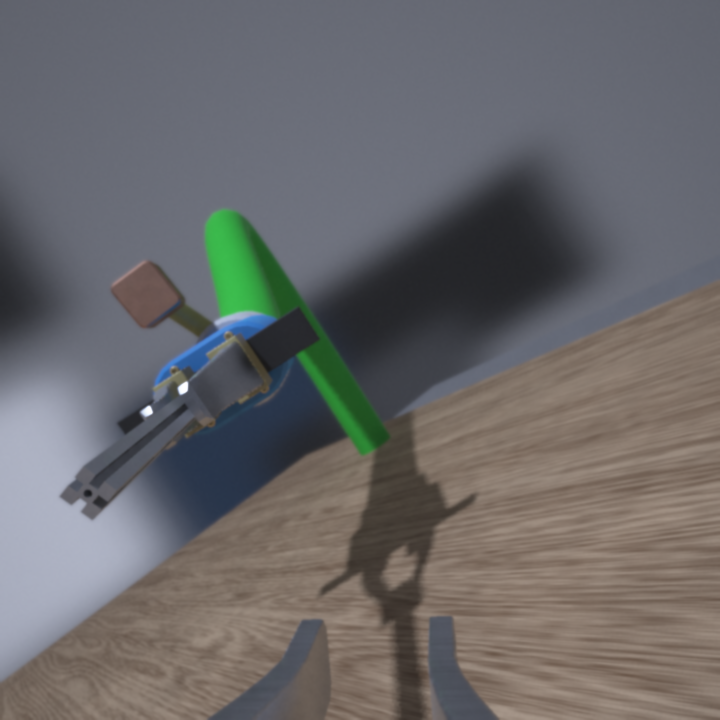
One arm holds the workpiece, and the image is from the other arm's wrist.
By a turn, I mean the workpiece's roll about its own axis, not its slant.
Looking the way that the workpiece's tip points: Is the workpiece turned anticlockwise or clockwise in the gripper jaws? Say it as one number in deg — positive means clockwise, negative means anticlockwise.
18
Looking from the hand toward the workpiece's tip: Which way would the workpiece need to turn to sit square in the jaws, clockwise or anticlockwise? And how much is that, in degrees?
18 deg anticlockwise
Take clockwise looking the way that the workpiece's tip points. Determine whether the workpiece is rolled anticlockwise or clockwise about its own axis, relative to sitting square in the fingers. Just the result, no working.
Clockwise
